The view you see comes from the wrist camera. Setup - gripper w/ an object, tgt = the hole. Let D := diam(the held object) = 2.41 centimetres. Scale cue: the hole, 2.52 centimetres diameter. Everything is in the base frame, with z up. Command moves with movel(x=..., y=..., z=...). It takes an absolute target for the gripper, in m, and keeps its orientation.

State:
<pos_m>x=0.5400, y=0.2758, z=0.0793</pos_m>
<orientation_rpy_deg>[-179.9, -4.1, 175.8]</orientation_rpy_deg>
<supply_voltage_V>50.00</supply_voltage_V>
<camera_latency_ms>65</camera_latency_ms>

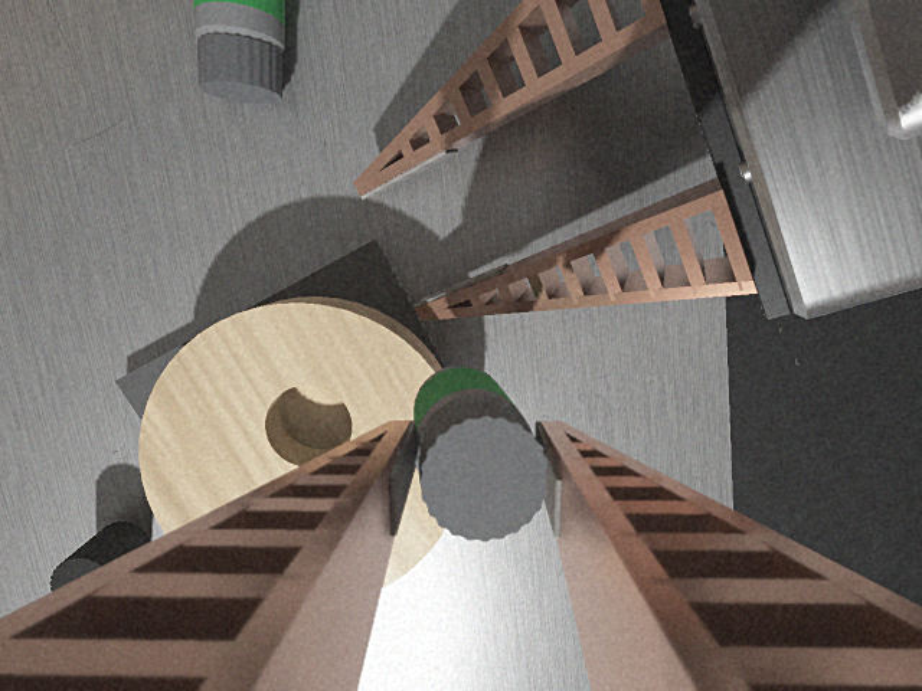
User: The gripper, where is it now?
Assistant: x=0.5400, y=0.2758, z=0.0793
